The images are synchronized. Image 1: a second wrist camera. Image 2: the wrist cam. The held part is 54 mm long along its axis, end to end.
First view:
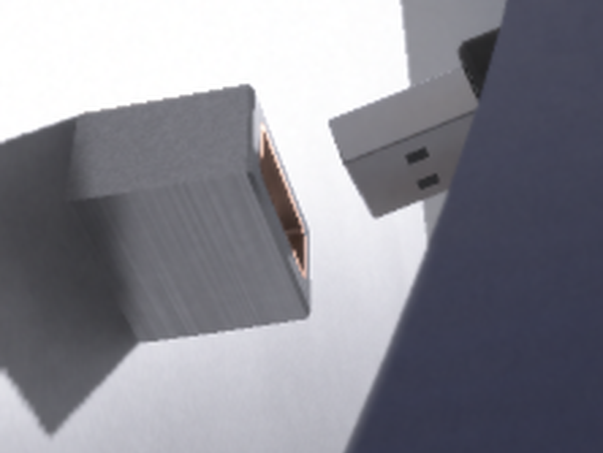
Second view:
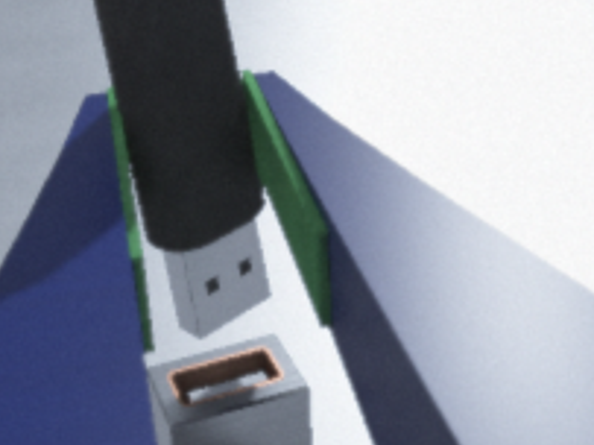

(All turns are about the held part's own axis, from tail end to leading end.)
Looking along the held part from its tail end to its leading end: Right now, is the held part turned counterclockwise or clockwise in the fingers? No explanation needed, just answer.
counterclockwise

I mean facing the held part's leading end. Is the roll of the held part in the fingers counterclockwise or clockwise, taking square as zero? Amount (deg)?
clockwise, 30.4°

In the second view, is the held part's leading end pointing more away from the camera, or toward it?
away
